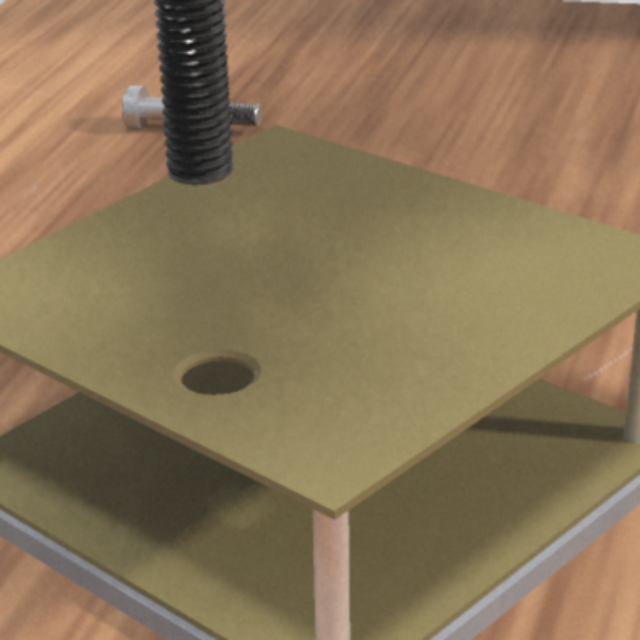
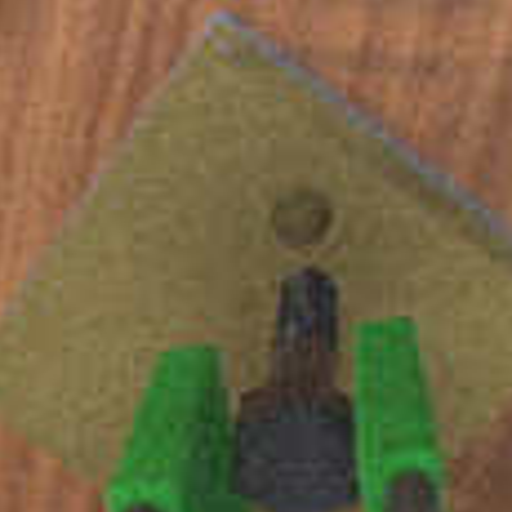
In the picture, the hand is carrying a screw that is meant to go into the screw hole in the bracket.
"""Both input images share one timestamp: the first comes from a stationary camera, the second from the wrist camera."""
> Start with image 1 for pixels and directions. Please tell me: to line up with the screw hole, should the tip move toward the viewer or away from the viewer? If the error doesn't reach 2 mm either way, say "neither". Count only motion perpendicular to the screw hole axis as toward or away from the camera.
toward
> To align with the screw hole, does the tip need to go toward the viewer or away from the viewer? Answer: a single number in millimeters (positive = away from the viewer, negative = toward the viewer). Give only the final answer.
-4.0
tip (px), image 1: [200, 171]
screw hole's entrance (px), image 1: [217, 371]
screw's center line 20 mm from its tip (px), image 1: [192, 40]
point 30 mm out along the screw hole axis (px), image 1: [206, 195]
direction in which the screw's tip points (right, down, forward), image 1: [0.10, 0.83, 0.55]
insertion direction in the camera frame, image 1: [0.10, 0.83, 0.55]
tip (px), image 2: [308, 293]
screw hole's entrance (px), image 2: [304, 218]
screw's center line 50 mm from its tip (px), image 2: [300, 431]
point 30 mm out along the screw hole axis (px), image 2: [300, 268]
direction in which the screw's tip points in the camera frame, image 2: [-0.01, -0.30, 0.95]
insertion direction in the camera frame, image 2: [-0.01, -0.30, 0.95]
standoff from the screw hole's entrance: 31.9 mm
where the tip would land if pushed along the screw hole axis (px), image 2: [311, 237]
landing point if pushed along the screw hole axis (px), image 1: [211, 358]
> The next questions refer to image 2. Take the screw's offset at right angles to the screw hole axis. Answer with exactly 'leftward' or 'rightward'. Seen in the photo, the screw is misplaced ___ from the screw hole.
rightward
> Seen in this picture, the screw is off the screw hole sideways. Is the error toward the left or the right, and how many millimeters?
Toward the right, 1.6 mm
